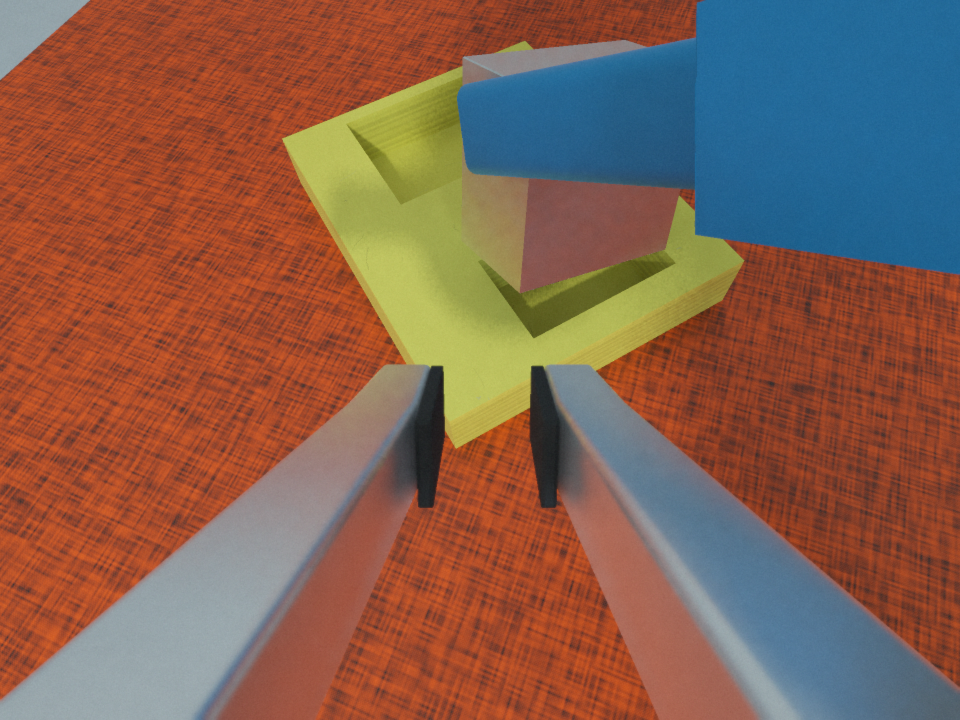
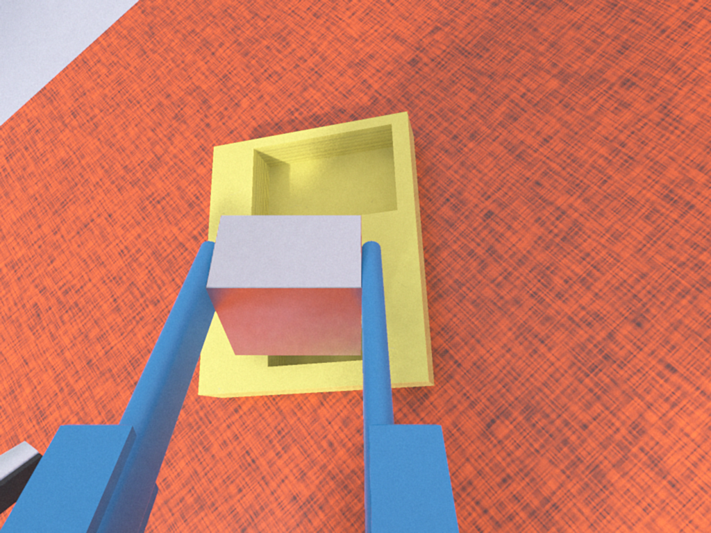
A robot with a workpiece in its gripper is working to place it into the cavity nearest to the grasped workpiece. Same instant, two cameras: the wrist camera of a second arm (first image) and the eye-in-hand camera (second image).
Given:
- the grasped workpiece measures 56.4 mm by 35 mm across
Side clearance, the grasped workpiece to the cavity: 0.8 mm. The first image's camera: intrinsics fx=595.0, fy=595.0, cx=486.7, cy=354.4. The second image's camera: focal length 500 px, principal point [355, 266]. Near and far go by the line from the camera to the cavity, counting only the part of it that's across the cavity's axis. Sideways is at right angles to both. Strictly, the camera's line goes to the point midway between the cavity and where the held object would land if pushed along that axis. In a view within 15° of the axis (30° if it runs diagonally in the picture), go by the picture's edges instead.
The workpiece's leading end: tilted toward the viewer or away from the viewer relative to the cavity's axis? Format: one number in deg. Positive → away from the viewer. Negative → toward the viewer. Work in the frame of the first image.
-22.9

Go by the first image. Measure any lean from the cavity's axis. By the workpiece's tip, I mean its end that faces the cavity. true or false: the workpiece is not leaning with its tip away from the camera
true

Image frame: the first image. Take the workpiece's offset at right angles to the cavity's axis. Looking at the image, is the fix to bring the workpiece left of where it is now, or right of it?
The fix is to bring it right.

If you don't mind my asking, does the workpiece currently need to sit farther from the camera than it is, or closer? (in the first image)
farther

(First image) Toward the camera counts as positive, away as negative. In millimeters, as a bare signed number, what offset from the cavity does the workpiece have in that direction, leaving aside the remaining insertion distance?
4.5

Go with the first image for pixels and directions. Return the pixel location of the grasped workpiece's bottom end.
[563, 245]

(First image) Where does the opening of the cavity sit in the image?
[576, 262]

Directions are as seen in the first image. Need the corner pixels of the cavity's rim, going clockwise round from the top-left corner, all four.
[477, 261], [613, 195], [676, 263], [533, 338]

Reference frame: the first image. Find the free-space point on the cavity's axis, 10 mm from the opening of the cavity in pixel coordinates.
[579, 243]

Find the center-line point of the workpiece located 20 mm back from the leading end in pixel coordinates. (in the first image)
[570, 187]

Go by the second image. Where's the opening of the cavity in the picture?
[323, 325]

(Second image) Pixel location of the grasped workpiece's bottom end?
[300, 321]

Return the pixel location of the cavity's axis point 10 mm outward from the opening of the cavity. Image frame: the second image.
[316, 321]

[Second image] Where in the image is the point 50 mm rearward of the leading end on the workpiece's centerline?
[289, 257]

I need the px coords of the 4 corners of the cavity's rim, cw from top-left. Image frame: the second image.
[269, 295], [378, 283], [382, 358], [267, 367]

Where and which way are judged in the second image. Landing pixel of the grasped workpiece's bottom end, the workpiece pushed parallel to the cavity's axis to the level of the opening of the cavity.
[310, 327]

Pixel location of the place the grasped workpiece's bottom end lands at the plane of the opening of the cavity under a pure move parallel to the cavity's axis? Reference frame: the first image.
[560, 270]

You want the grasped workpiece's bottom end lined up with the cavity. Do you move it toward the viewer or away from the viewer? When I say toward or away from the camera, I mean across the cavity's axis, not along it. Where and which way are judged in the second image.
Toward

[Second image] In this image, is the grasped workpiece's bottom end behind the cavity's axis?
Yes
